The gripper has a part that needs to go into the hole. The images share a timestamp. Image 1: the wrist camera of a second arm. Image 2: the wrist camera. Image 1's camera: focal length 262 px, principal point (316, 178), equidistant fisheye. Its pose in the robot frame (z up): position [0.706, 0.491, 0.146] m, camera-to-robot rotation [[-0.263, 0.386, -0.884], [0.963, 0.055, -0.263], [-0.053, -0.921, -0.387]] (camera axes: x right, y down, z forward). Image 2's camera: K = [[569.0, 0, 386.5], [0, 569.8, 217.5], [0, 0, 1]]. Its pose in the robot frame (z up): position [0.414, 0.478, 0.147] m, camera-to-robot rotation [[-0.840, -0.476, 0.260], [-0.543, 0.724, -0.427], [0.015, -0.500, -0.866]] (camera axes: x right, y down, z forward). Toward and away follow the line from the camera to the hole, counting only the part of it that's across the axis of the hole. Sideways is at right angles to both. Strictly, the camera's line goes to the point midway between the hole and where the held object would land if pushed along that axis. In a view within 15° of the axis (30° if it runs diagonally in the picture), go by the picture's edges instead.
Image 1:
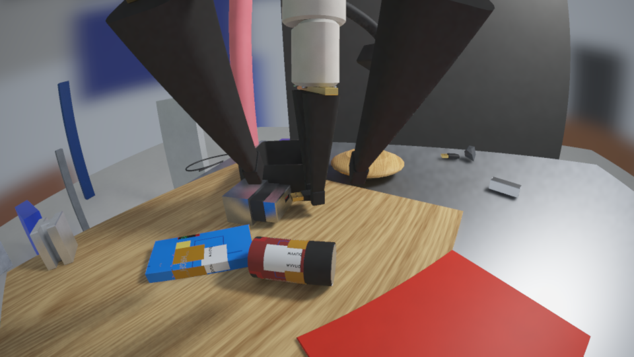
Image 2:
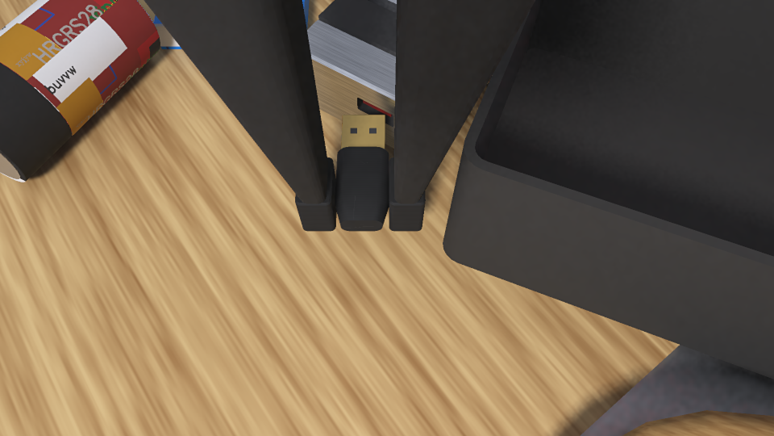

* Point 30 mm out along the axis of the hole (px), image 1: (313, 200)
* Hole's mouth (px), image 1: (287, 198)
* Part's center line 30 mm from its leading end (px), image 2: (361, 212)
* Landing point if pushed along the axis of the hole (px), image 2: (373, 107)
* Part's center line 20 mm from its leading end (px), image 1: (309, 195)
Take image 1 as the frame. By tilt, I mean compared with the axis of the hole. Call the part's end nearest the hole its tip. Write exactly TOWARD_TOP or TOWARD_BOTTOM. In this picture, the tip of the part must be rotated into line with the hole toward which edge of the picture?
TOWARD_TOP
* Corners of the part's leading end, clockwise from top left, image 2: (342, 114), (385, 114), (385, 123), (343, 123)
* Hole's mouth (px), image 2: (375, 112)
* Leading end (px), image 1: (291, 197)
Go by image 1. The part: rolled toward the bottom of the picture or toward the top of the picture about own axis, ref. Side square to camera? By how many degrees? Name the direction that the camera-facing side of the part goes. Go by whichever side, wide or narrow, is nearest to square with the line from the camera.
Can't tell exactly from this view: somewhere between 0° and 42° down. A closer look or another angle would help.
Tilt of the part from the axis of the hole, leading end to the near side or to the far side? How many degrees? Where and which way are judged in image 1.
Near side, 31°
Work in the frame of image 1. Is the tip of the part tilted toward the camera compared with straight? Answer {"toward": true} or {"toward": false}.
{"toward": true}
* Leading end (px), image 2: (364, 119)
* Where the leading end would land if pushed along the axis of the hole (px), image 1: (286, 197)
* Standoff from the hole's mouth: 5.1 mm
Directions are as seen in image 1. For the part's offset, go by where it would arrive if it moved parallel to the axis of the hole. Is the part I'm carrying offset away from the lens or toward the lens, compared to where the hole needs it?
It's offset toward the lens.
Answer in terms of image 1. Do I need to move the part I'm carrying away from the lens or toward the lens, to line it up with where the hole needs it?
I need to move it away from the lens.
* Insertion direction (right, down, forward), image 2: [0.54, -0.72, 0.43]
